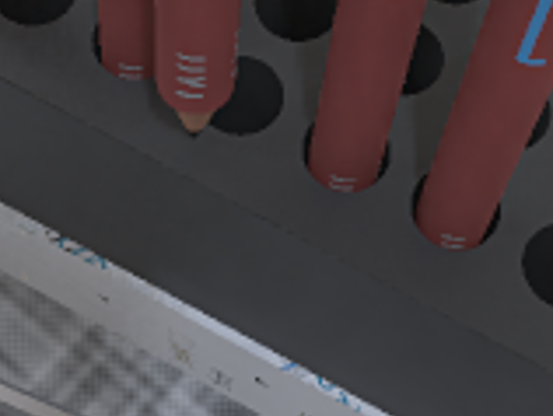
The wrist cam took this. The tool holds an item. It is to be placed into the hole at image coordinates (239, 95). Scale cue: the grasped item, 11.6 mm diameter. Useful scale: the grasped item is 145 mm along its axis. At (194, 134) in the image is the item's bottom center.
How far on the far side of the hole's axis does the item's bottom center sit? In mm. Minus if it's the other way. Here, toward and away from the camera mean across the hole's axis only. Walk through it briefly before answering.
Bottom at (194, 134), hole at (239, 95)
Gap along the axis ≈ 3.7 mm
Pushed straight in, it lands at (194, 143)
Its miss has a component of 51.3 px closer to the camera
Scale that way ≈ 5.68 px/mm
Offset = 51.3 / 5.68 = 9.0 mm
=> -9.0

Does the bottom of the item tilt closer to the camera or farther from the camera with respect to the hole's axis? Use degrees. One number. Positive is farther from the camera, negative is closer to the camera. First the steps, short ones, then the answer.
Bottom at (194, 134)
30 mm back along its center line: (196, 47)
If it were straight, that would be at (197, 48)
The difference has a component of 0.8 px farther from the camera
At about 6.3 px/mm, that's 0.8 / 6.3 = 0.1 mm
Its top leans asin(0.1 / 30) = 0° that way
=> 0

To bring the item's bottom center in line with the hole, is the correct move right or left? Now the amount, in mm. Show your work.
Bottom at (194, 134), hole at (239, 95)
Gap along the axis ≈ 3.7 mm
Pushed straight in, it lands at (194, 143)
Its miss has a component of 42.7 px left
Scale that way ≈ 6.24 px/mm
Offset = 42.7 / 6.24 = 6.8 mm
=> 6.8 mm right

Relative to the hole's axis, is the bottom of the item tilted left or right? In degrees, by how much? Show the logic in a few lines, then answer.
Bottom at (194, 134)
30 mm back along its center line: (196, 47)
If it were straight, that would be at (197, 48)
The difference has a component of 0.8 px left
At about 7.07 px/mm, that's 0.8 / 7.07 = 0.1 mm
Its top leans asin(0.1 / 30) = 0° that way
=> 0°
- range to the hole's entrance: 27.6 cm
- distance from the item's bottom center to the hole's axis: 11.3 mm
